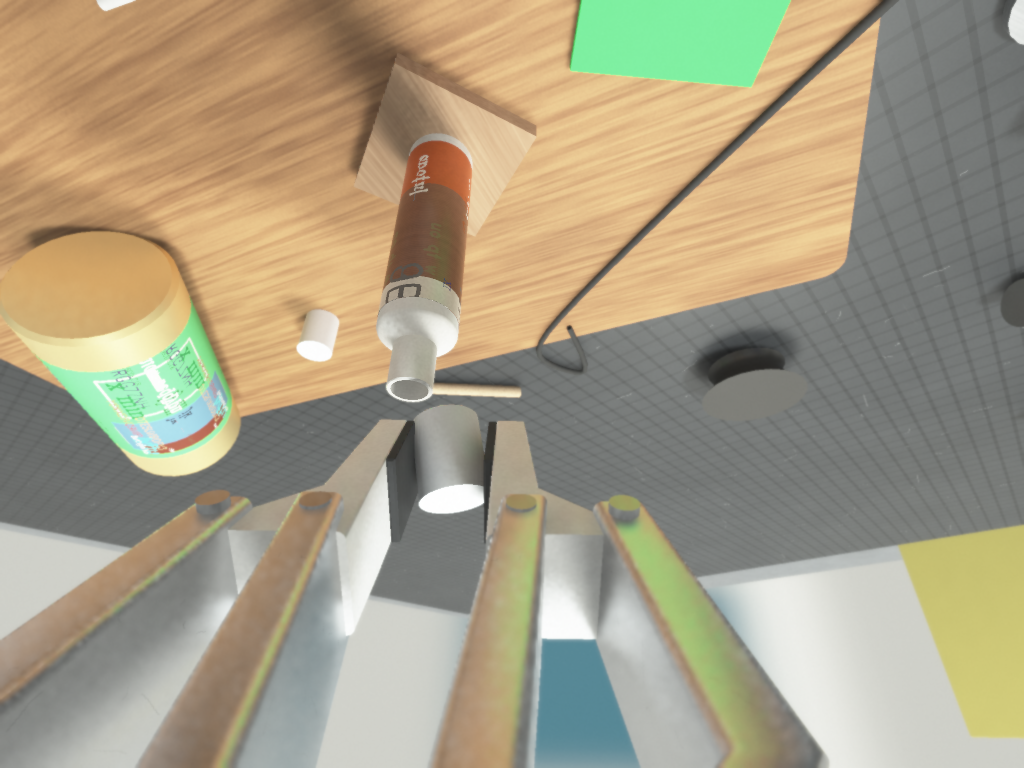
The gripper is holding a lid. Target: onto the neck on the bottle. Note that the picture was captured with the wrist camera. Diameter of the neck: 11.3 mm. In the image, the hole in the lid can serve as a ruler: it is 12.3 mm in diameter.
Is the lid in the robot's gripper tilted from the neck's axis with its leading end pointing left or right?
Left
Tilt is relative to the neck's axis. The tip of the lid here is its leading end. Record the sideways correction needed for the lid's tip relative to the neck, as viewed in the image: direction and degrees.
Right, 11°
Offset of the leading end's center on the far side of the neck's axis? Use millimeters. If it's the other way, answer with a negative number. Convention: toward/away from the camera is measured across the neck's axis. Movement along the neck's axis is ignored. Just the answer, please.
-3
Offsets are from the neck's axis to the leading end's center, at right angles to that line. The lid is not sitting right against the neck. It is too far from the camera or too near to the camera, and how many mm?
Too near to the camera, by 3 mm.
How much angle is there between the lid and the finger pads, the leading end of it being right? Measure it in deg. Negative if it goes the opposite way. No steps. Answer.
-11
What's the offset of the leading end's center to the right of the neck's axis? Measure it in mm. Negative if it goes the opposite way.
9
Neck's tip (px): (409, 390)
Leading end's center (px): (444, 421)
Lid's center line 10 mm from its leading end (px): (450, 460)
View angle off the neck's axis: 59 deg
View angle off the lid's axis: 61 deg
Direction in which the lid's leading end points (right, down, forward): [-0.19, -0.83, 0.53]
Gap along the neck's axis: 9 mm
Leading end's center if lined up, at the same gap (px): (404, 424)
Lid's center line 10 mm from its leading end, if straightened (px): (441, 460)
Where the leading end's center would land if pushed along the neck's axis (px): (448, 387)
